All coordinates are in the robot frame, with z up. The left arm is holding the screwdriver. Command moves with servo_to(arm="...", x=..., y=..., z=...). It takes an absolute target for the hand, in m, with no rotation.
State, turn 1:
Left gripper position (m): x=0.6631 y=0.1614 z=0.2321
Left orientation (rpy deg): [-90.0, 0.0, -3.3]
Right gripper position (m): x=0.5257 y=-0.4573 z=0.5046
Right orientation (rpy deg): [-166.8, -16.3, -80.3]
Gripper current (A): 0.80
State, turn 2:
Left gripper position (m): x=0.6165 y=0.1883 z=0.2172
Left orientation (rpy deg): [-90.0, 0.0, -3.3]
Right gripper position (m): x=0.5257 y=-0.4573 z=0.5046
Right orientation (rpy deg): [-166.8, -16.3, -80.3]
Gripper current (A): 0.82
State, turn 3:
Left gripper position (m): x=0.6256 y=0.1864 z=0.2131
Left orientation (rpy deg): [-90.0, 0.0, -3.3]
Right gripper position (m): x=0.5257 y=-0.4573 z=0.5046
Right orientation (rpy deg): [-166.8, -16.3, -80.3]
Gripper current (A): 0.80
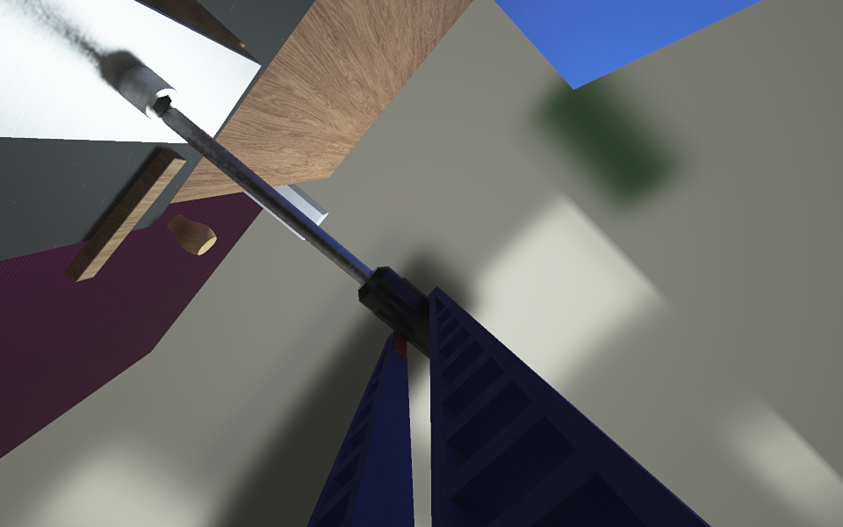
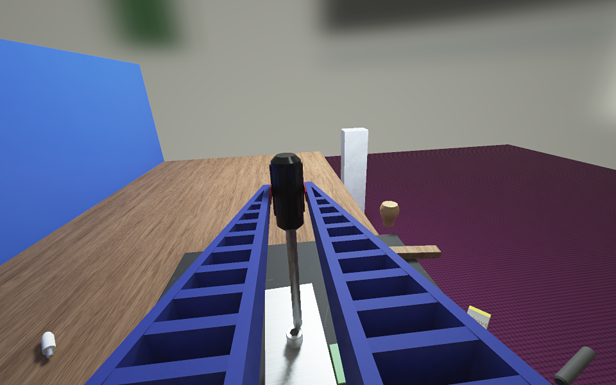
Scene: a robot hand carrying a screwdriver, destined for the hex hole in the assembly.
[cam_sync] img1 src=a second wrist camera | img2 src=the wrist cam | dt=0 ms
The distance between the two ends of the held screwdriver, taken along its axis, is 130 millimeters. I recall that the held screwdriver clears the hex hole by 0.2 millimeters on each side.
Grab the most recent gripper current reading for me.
0.80 A
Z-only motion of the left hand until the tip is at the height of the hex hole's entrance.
servo_to(arm="left", x=0.6256, y=0.1864, z=0.2130)
